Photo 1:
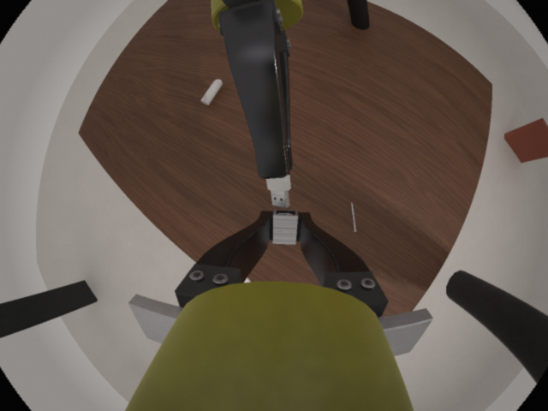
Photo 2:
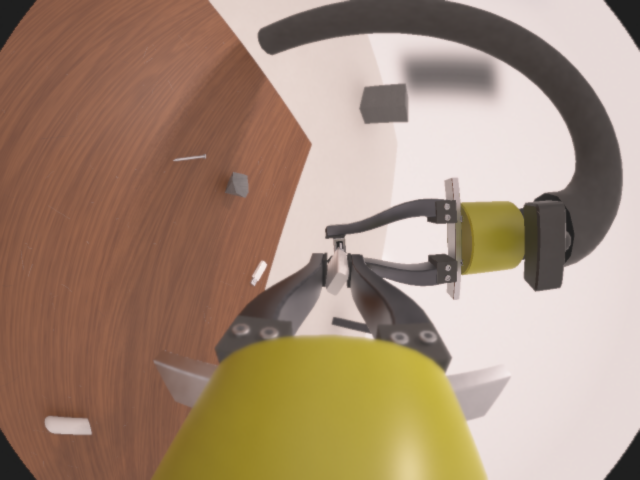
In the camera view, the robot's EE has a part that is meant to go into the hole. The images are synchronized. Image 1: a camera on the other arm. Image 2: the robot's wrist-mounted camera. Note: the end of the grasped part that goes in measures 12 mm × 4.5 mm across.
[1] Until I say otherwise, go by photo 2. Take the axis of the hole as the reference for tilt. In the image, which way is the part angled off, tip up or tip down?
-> Tip up
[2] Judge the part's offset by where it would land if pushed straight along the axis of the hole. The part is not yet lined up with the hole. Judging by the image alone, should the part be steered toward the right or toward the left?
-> Toward the right
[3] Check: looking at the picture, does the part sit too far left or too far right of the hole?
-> Too far left
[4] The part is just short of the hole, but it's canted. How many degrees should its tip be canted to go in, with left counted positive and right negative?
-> +2.0°
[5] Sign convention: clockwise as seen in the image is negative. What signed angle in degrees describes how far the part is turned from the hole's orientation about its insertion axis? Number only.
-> -34.5
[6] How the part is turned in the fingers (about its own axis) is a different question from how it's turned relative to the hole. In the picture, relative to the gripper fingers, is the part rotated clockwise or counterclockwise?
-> It's rotated clockwise.
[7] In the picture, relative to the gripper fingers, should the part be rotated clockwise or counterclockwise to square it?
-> It should be rotated counterclockwise.
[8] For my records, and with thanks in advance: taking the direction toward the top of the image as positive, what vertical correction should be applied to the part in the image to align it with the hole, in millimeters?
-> +4 mm
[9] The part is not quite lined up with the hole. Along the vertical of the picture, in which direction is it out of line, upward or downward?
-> Downward
